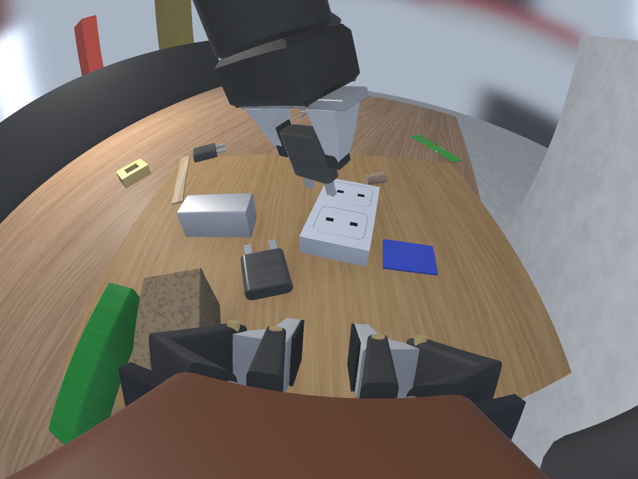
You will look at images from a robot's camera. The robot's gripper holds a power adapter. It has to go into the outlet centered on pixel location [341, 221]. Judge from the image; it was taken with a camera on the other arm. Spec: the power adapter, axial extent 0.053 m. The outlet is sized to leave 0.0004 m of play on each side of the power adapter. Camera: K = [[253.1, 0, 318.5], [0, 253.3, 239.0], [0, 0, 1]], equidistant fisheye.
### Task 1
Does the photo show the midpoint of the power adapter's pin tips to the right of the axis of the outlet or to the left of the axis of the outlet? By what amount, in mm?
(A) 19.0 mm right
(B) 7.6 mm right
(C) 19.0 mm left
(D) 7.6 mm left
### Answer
C
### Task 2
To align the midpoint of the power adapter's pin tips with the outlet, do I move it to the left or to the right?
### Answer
Right
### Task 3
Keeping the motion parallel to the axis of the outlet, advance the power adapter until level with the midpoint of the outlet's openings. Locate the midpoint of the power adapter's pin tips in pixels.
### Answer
[319, 226]
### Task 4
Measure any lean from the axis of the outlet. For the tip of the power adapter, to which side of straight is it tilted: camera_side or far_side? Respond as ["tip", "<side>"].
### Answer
["tip", "far_side"]
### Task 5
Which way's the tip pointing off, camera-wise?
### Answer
Away from the camera.
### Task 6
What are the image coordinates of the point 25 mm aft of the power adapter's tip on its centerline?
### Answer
[312, 164]
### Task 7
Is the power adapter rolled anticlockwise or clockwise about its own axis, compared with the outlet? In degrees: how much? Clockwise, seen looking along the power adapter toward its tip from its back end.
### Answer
25° clockwise
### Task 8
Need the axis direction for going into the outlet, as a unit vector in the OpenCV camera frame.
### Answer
[-0.02, 0.71, 0.70]
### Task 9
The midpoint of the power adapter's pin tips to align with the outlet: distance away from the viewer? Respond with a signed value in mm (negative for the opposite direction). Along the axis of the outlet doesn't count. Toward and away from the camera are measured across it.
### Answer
9.1
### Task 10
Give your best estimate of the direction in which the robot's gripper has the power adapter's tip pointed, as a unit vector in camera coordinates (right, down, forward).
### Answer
[0.24, 0.64, 0.73]
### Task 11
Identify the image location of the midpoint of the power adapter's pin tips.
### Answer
[320, 190]
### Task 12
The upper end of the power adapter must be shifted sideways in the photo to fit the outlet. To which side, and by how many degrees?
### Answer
Right, 15°
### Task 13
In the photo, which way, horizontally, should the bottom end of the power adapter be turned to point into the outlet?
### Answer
Left
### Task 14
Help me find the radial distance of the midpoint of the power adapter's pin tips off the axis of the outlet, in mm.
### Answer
21.1
